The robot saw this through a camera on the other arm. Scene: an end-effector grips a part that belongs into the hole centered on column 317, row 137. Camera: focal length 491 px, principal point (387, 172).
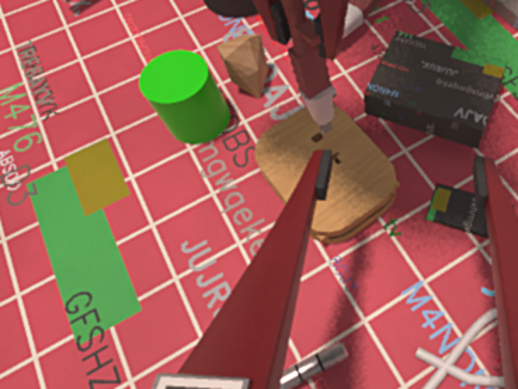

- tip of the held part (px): (326, 129)
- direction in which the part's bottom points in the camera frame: [0.05, 0.53, 0.85]
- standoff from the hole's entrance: 12.0 mm
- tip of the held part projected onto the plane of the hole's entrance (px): (329, 145)
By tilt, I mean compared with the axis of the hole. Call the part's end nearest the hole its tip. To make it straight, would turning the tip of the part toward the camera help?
No
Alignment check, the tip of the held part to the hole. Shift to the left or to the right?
left
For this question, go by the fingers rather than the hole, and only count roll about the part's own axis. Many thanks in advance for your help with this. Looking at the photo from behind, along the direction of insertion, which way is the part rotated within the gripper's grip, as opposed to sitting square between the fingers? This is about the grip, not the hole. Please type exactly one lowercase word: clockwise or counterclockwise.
clockwise
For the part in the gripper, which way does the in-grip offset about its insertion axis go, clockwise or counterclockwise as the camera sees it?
clockwise
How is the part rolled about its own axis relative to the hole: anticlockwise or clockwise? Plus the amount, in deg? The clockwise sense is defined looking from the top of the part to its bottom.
Unclear from this view: somewhere between 12 degrees clockwise and 25 degrees anticlockwise. A closer look or another angle would help.
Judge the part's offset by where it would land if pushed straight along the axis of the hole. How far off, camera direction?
5.4 mm too close to the camera.
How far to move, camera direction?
5.4 mm away from the camera.
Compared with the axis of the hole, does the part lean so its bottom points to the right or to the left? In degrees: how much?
right, 1 degree
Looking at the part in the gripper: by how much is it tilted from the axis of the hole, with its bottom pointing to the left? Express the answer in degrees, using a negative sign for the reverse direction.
-1
